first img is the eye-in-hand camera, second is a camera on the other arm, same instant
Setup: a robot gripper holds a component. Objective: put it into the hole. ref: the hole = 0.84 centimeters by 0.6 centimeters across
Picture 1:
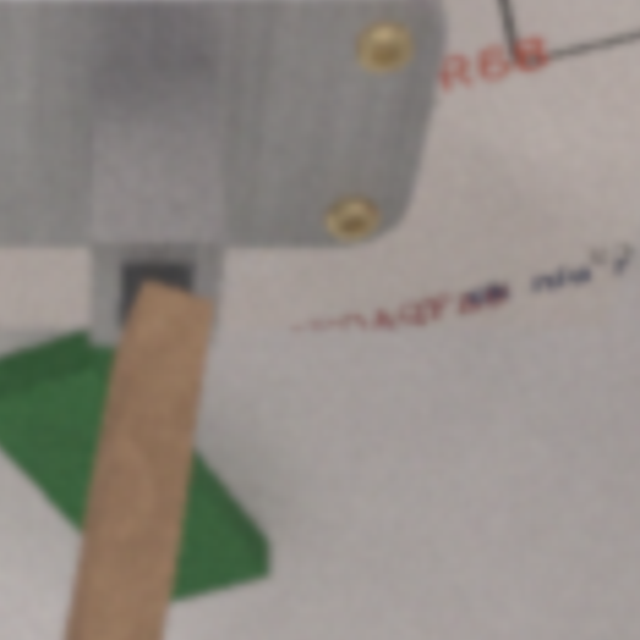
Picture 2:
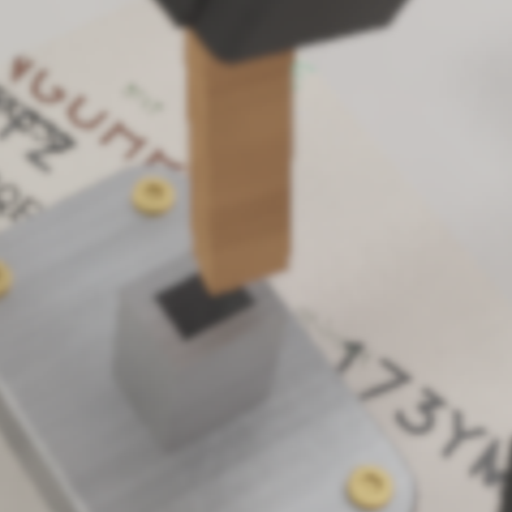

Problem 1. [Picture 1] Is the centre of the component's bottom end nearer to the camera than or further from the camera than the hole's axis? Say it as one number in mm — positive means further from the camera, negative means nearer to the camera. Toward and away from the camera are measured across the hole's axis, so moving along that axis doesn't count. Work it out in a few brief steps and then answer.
Picture 1: tip at (166, 318), hole at (156, 296)
Picture 2: tip at (240, 263), hole at (204, 299)
Let g be the gap along the axis, d the offset away from picture 1's camera, and s the offset to the right in picture 1
s ≈ 0.7 mm
In picture 1 it looks 1.7 mm out along the axis: 0.78 g + 0.63 d = 1.7
In picture 2 it looks 4.0 mm out along the axis: 0.49 g - 0.62 d - 0.61 s = 4.0
Solving: g = 4.9 mm, d = -3.3 mm
Final answer: -3.3

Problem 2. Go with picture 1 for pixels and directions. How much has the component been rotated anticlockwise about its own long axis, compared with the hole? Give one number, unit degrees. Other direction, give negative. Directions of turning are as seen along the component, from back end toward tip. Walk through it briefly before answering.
Across its tip, its midline runs from (132, 308) to (200, 328)
Matched to the hole, that would run from (131, 313) to (201, 323)
So it's rolled about 14° clockwise
Final answer: -14

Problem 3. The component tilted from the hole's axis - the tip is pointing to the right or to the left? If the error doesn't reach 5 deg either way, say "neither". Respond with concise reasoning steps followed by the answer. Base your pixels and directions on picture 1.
Tip at (166, 318)
20 mm back along its center line: (129, 536)
If it were straight, that would be at (175, 539)
The difference has a component of 46.0 px to the left
At about 13.99 px/mm, that's 46.0 / 13.99 = 3.3 mm
Its back end leans asin(3.3 / 20) = 9° that way, so its tip points to the right
Final answer: Right
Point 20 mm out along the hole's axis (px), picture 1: (164, 507)
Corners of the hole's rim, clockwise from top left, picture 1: (120, 262), (196, 262), (190, 329), (117, 329)
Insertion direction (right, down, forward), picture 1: [0.00, -0.81, 0.59]
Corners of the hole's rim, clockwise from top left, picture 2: (150, 295), (223, 257), (257, 303), (184, 342)
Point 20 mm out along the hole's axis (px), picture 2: (221, 191)
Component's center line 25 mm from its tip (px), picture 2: (239, 86)
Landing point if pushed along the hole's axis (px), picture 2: (236, 288)
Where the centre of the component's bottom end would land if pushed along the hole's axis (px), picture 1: (164, 269)
